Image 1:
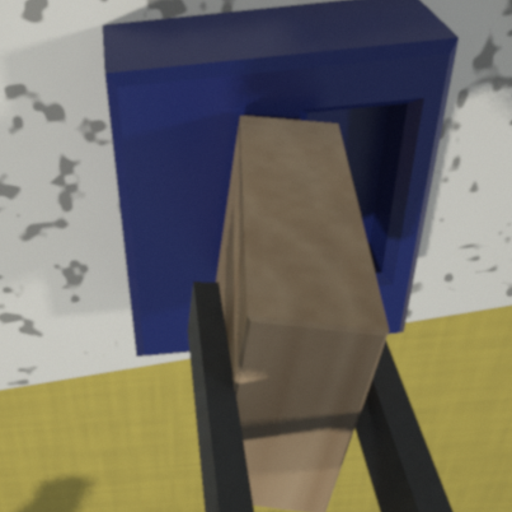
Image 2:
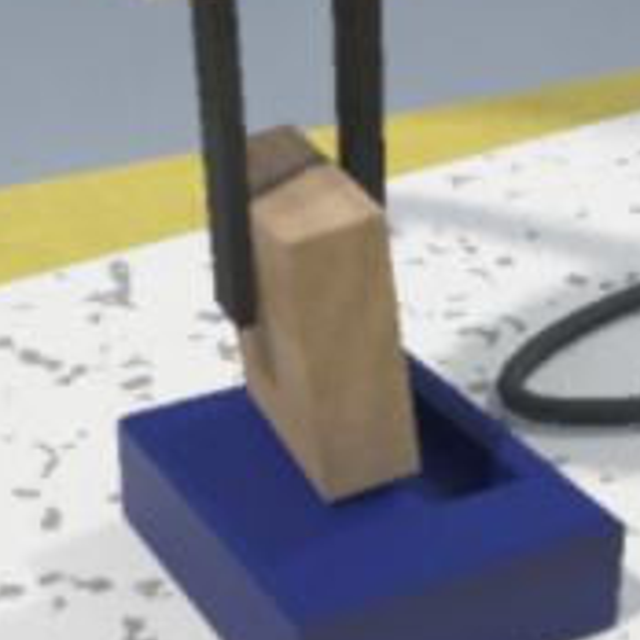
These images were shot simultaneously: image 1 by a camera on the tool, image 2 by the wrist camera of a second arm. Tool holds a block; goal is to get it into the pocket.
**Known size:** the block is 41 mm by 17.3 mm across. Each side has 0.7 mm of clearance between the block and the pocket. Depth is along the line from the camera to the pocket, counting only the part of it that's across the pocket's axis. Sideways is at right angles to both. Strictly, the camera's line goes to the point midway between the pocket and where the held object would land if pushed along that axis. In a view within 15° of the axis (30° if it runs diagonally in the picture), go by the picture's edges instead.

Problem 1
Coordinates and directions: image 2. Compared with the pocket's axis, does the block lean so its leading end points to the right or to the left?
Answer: right
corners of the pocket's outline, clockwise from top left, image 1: (310, 118), (411, 108), (385, 278), (298, 286)
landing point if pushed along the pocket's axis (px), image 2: (329, 444)
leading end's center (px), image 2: (329, 429)

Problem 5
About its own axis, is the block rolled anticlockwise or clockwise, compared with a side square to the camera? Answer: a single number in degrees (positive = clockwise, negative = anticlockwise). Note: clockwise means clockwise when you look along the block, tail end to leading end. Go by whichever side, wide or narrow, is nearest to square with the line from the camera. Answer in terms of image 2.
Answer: -17
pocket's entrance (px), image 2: (418, 430)
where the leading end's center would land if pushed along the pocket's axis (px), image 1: (268, 199)

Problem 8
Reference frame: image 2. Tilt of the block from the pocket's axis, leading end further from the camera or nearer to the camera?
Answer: further

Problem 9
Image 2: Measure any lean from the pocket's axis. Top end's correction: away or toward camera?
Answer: away
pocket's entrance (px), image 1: (350, 205)
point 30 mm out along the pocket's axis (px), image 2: (423, 282)
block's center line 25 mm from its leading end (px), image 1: (279, 299)

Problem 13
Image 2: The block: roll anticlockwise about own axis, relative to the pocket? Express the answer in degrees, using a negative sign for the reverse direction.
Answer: -7

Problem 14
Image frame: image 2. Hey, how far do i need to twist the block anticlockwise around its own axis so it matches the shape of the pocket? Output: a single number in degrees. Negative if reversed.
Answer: +7
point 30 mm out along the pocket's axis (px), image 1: (404, 311)
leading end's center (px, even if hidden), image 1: (271, 208)

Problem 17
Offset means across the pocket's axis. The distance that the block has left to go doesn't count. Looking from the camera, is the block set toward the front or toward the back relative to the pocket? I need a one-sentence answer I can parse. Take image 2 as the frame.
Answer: It is set toward the front.
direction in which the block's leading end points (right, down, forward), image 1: [0.12, -0.57, 0.81]
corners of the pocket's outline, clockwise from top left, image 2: (318, 393), (403, 370), (526, 471), (435, 498)
